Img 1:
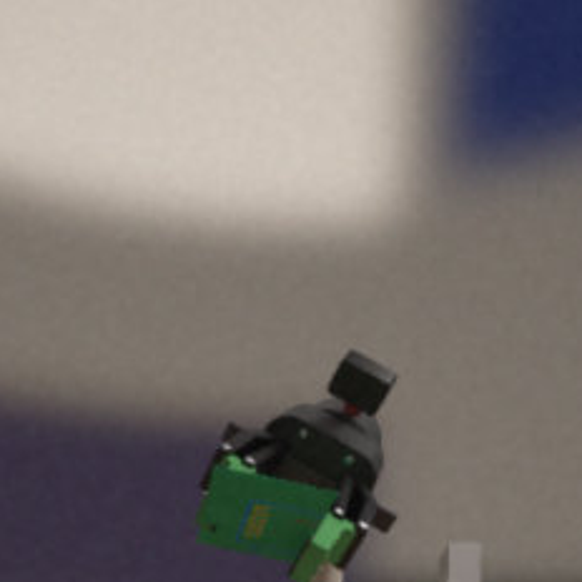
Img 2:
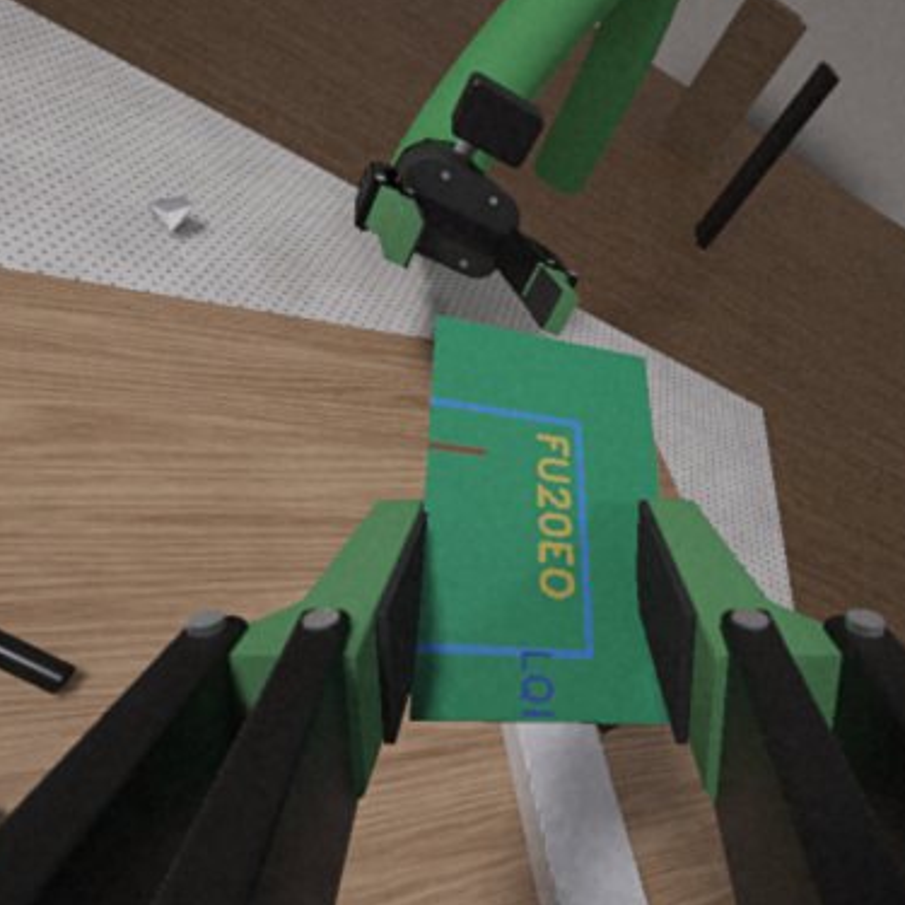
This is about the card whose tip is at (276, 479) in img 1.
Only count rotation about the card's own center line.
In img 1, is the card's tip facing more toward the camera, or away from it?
Toward

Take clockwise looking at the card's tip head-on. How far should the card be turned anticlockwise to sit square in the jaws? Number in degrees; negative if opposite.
-20

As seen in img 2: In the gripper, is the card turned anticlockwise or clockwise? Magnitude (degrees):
20 degrees clockwise

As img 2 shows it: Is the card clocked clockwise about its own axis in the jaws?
Yes
